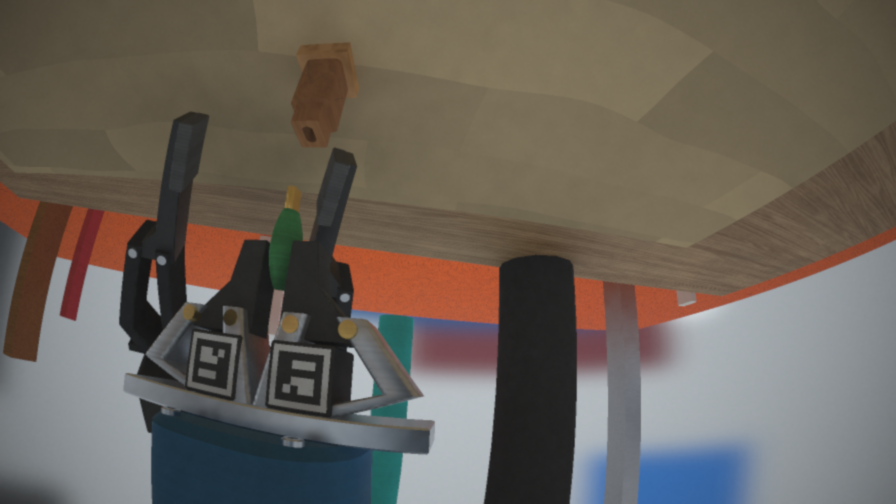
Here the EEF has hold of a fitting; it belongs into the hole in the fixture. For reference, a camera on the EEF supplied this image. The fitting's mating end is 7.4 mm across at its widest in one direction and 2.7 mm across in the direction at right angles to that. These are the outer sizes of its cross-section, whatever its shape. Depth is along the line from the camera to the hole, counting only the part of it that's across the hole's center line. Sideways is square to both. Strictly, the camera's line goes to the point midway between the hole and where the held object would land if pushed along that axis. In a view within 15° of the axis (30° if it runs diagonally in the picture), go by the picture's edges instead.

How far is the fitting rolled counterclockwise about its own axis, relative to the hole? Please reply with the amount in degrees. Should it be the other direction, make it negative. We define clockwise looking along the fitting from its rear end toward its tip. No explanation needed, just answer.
0
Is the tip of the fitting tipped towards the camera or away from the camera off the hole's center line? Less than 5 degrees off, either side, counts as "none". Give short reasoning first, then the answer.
If it were straight, the fitting would be seen about 63° from end-on
It's seen about 72° from end-on
Its rear end leans 72 - 63 = 9° away from the camera, so its tip points towards the camera
Answer: Towards
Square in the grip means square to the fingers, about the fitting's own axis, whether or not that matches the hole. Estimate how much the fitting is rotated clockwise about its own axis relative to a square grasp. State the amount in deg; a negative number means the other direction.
3
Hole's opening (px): (309, 134)
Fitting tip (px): (294, 189)
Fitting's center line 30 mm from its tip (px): (282, 290)
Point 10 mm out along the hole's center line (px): (302, 159)
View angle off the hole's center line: 55 degrees
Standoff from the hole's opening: 20.8 mm
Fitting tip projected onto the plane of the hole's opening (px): (309, 134)
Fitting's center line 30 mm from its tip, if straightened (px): (275, 286)
